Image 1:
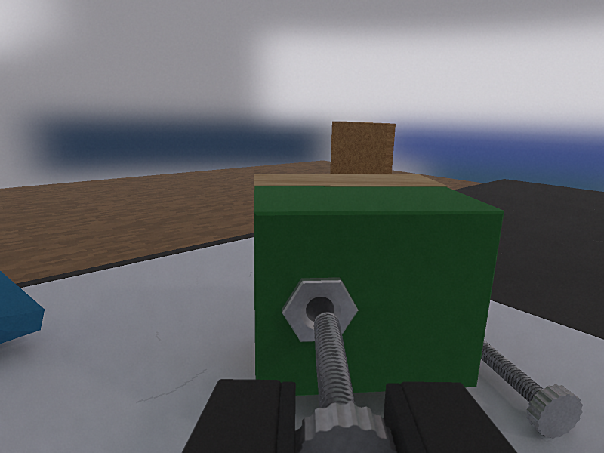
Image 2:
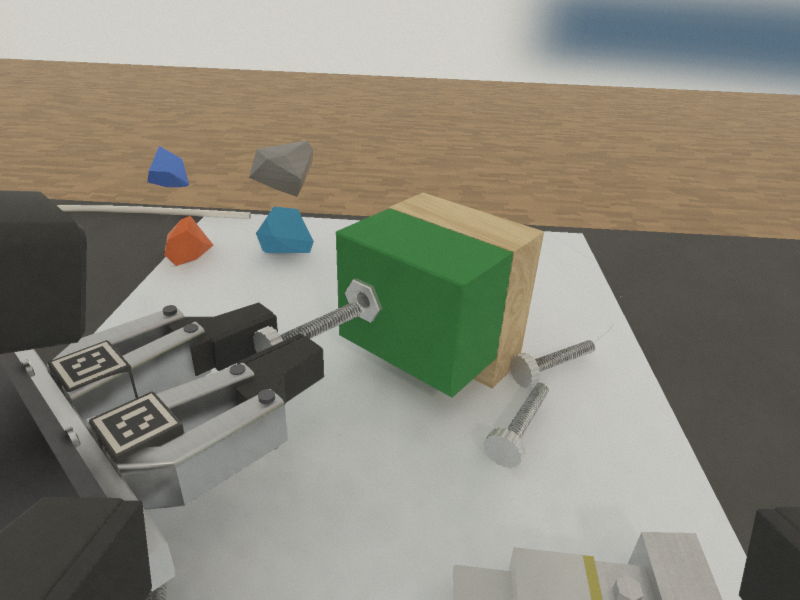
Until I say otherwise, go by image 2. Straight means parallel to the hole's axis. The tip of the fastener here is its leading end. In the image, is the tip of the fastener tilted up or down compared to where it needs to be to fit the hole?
down

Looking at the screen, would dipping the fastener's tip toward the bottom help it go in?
No

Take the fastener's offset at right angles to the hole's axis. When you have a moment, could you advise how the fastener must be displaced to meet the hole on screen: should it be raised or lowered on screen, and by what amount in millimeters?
Raised, 1.4 mm

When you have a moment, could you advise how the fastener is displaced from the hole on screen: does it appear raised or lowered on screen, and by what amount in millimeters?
Lowered, 1.4 mm

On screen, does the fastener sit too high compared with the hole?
No

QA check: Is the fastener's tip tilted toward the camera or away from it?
The tip is tilted 3° toward the camera.
